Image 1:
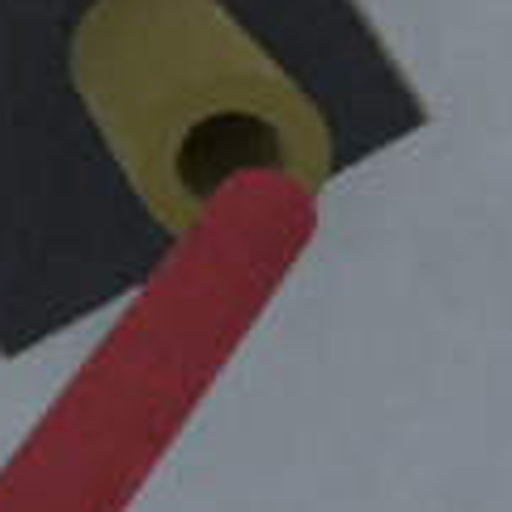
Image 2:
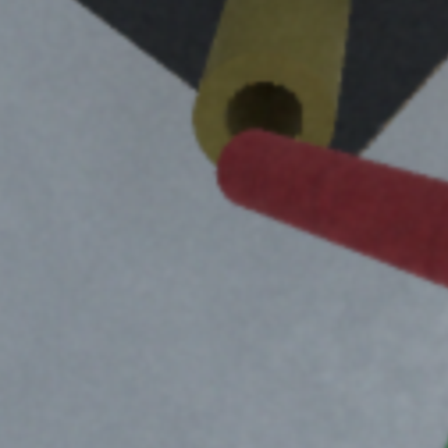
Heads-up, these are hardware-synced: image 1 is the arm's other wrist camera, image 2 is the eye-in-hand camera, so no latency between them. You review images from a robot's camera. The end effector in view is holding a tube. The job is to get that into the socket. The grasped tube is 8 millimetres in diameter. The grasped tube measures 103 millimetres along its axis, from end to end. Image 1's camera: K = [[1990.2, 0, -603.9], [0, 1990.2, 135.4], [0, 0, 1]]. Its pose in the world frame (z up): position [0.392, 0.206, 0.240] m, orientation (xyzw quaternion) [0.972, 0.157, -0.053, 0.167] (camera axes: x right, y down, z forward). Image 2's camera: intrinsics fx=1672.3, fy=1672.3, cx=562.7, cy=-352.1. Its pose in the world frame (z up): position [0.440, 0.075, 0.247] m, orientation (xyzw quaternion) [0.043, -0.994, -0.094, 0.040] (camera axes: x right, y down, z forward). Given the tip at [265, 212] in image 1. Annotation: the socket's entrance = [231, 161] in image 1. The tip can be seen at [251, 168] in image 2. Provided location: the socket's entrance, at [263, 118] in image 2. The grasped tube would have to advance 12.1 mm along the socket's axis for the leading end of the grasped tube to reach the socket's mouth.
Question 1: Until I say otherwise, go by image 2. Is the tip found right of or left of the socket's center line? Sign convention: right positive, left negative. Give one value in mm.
0

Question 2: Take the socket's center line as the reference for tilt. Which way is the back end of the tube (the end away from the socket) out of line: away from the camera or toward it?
Toward it

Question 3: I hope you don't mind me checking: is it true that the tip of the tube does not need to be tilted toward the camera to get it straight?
No

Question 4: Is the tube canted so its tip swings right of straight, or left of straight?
Left

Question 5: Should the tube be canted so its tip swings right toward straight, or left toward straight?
Right

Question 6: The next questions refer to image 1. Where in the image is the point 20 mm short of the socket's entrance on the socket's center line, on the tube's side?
[292, 243]

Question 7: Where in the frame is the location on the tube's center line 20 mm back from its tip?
[175, 335]

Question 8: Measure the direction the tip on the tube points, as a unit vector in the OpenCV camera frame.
[0.62, -0.44, 0.65]

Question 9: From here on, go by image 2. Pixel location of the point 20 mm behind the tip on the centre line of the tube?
[323, 191]

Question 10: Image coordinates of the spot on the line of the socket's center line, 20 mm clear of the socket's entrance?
[243, 208]

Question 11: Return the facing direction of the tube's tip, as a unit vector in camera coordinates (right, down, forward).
[-0.50, 0.15, 0.85]

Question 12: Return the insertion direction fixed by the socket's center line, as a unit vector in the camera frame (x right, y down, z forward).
[-0.07, -0.19, 0.98]

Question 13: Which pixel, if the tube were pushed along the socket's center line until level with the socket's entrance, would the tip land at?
[263, 115]

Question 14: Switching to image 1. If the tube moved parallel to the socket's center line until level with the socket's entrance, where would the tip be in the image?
[230, 164]

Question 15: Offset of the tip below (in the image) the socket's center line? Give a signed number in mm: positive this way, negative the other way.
0

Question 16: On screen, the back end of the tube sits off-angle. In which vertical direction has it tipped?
Down

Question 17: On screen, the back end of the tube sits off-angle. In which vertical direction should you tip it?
Up
